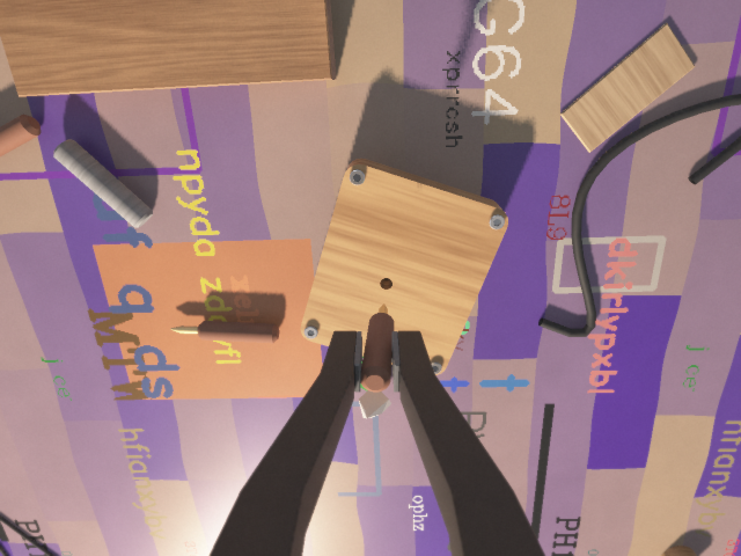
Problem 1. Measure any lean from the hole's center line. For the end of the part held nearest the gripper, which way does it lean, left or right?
left
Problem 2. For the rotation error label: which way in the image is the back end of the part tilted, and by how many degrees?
Left, 2°
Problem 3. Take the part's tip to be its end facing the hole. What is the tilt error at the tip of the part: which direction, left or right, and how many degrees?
Right, 2°
